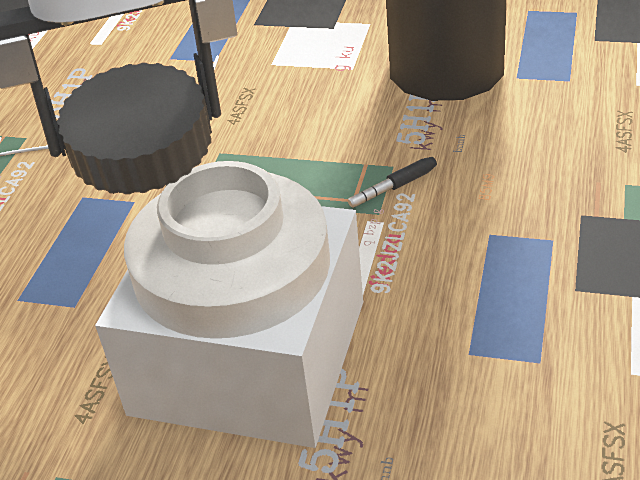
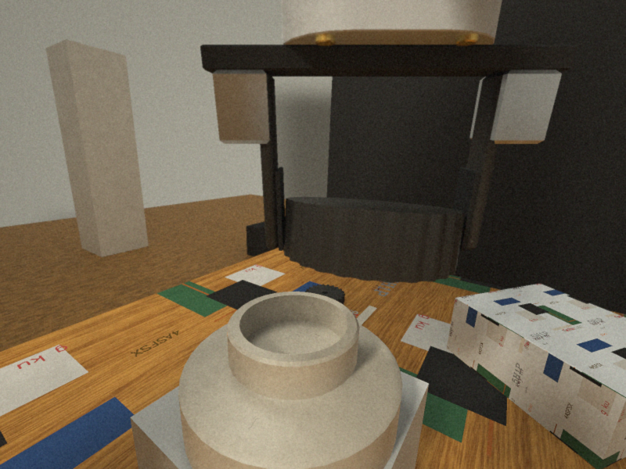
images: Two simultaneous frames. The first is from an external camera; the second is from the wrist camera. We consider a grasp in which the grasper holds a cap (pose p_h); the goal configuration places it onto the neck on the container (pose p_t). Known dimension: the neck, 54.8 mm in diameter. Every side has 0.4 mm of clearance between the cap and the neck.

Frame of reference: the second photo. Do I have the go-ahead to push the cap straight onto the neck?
No. Tilt the cap's top 6° toward the camera, pivoting on its bottom. Shift the cap 27 mm left and 7 mm away from the camera. Then push it straight on.
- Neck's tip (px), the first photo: (217, 197)
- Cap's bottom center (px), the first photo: (140, 143)
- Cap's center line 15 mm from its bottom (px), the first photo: (132, 116)
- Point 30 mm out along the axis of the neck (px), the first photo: (206, 142)
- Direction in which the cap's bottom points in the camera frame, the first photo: [0.09, 0.67, 0.74]
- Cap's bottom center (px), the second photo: (365, 255)
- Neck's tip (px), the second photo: (294, 319)
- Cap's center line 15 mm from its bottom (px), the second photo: (369, 214)
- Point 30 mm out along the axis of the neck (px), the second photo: (295, 252)
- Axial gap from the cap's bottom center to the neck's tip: 33 mm
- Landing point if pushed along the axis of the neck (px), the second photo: (359, 333)
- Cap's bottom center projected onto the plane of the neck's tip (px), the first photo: (156, 203)

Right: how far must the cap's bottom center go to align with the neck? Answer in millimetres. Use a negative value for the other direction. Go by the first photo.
+27

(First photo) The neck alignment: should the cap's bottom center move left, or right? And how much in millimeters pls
Right, 27 mm
